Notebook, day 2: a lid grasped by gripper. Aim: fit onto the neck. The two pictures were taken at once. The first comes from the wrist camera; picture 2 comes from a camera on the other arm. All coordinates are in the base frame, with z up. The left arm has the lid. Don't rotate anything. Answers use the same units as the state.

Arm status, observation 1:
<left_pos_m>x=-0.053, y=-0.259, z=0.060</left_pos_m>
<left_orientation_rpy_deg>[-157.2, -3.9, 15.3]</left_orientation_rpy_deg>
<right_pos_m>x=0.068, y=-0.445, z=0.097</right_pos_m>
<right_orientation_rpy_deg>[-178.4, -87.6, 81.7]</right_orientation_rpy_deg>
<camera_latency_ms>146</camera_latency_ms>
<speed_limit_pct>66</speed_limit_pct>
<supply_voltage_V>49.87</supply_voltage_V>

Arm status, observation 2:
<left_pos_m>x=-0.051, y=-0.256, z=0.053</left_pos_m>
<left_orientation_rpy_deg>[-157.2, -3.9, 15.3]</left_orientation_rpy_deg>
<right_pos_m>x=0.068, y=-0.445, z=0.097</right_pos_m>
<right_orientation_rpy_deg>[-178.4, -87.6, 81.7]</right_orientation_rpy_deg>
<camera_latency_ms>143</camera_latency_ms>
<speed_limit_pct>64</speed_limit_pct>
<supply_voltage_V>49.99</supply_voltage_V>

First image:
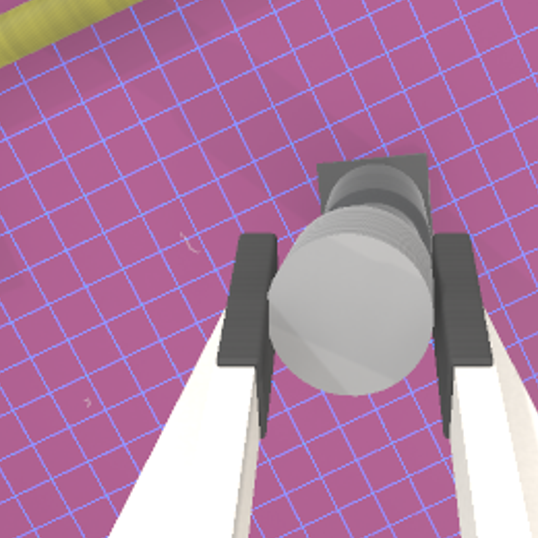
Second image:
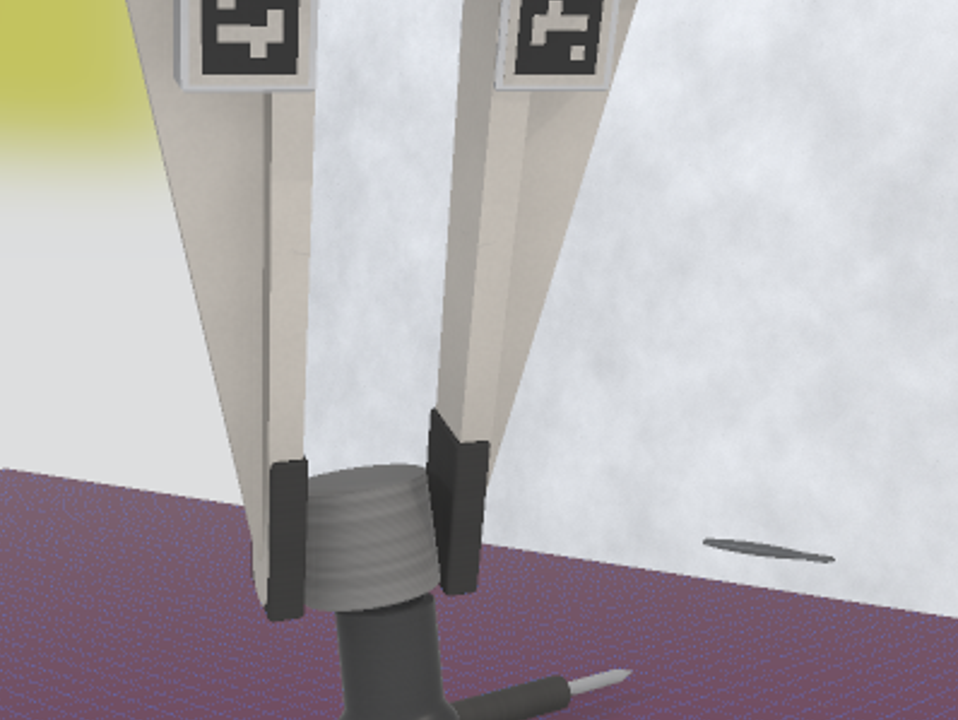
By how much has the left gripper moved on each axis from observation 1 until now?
x=0.002, y=0.003, z=-0.007
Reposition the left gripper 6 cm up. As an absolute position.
x=-0.051, y=-0.256, z=0.113
